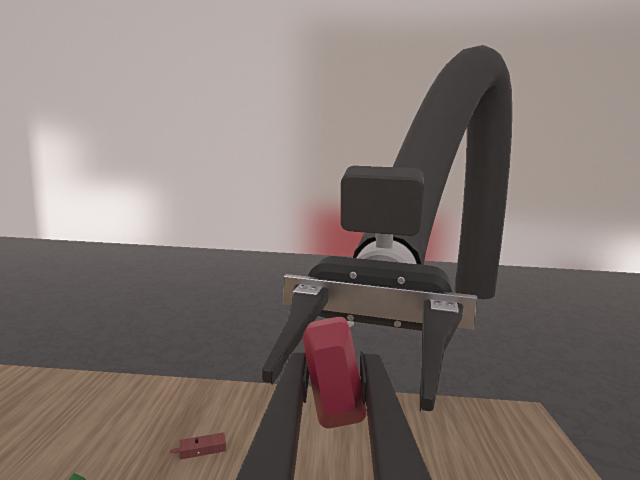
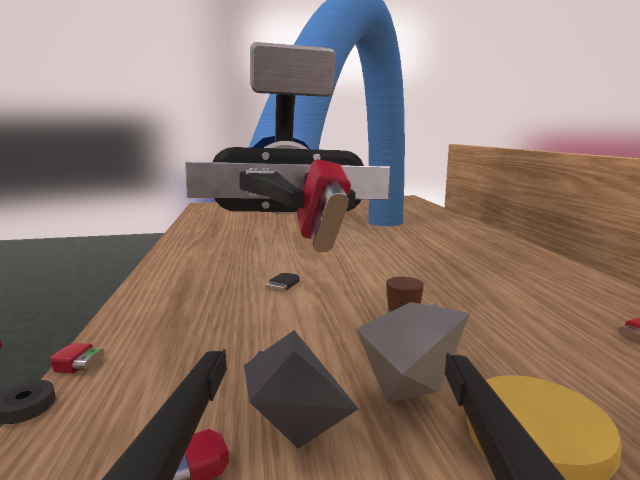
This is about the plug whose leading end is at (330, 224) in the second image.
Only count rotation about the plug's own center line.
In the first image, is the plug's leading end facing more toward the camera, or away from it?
away
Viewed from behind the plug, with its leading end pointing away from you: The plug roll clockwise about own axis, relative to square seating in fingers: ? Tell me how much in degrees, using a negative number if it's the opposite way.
-11.8
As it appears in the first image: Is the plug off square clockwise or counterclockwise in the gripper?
counterclockwise
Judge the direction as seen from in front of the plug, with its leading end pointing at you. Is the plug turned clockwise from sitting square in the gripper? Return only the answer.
yes
